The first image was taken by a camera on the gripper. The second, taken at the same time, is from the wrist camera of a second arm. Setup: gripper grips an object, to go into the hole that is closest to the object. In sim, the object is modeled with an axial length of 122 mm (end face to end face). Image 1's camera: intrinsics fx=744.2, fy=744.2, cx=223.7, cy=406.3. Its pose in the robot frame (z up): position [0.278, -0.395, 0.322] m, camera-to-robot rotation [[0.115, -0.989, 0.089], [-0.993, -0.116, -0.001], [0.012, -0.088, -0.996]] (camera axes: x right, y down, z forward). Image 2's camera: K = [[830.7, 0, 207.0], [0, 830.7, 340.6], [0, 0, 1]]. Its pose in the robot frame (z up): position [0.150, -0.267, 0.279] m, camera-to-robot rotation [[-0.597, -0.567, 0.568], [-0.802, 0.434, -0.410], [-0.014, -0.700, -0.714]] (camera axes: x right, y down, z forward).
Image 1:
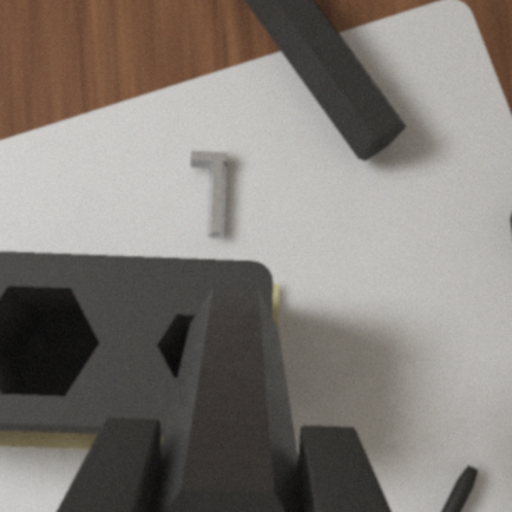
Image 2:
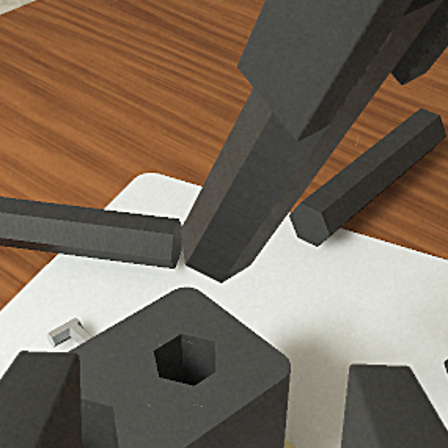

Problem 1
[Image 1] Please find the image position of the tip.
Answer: (234, 325)
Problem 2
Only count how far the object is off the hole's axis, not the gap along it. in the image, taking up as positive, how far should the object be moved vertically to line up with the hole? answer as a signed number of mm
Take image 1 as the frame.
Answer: +1 mm
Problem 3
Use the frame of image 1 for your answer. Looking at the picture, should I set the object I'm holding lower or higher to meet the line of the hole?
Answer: higher
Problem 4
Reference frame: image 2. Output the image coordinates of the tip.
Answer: (215, 247)
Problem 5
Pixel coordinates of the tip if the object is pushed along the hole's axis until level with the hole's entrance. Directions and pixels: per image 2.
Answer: (216, 342)
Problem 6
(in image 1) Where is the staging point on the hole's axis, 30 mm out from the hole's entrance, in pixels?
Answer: (191, 330)
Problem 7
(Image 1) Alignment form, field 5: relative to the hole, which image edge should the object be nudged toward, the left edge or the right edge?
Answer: Left edge
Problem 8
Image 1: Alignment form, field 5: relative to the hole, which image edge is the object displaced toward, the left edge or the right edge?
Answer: Right edge
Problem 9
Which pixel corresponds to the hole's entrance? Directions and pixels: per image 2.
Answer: (187, 359)
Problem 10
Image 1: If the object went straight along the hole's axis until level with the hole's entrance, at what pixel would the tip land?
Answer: (231, 350)
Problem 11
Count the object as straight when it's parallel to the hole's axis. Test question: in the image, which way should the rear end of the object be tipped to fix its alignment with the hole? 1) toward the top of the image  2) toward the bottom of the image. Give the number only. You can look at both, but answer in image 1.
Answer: 1
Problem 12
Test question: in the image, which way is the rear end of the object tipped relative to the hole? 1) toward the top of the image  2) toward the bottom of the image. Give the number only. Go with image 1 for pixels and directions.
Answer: 2
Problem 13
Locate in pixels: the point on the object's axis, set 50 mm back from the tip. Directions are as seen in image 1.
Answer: (231, 385)
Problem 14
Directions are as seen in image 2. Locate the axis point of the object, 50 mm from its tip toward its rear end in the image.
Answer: (267, 163)
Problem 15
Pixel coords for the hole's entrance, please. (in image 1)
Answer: (194, 346)
